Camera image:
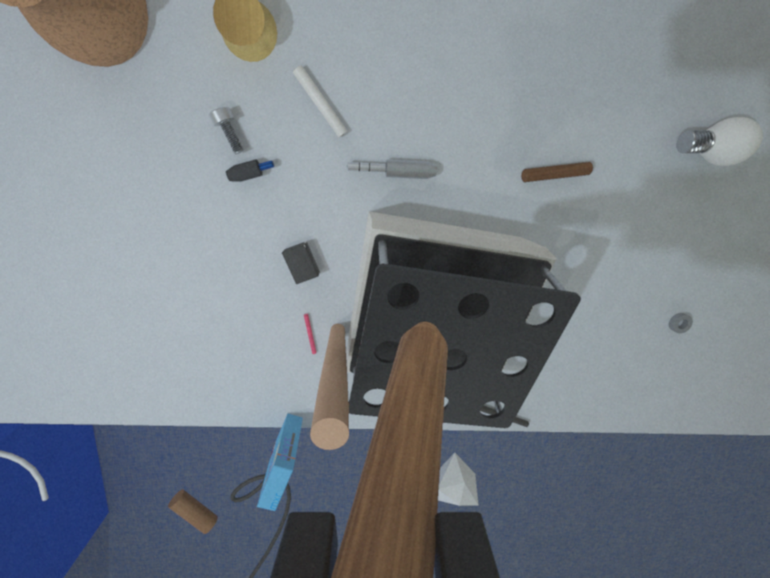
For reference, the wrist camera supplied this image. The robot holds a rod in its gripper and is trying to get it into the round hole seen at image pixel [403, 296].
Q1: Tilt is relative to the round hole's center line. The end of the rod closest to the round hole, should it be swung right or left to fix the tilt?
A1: It should be swung left.

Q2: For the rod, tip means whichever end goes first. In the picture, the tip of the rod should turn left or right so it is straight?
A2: left

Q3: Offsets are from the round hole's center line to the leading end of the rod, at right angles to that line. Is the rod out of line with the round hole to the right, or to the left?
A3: right

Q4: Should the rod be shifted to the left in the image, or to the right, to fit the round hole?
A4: It should be shifted to the left.

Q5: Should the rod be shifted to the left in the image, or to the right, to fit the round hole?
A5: It should be shifted to the left.

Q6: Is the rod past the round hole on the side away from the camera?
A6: No

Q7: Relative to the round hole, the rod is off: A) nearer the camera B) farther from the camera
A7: A

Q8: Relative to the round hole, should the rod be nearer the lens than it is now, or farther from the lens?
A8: Farther

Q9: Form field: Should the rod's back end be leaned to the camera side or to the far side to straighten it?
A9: The back end should be leaned 11.2° to the far side.
